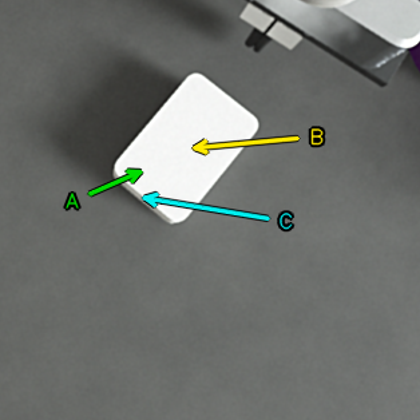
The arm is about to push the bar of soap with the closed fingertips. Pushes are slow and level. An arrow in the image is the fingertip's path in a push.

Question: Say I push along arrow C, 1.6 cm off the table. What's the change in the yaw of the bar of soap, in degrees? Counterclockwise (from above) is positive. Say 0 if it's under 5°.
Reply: -33
